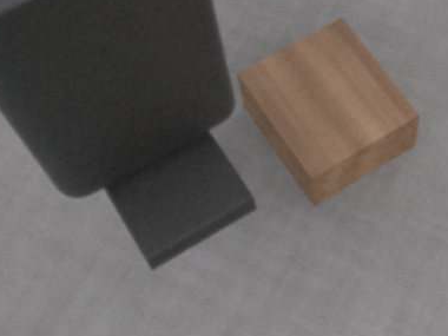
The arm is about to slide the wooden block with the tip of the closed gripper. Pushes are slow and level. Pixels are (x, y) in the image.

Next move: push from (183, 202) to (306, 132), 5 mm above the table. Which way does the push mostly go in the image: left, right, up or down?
right

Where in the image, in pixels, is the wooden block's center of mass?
(328, 110)

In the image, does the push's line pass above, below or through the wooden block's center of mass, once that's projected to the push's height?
Through it

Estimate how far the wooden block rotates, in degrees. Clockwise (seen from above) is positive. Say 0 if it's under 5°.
0
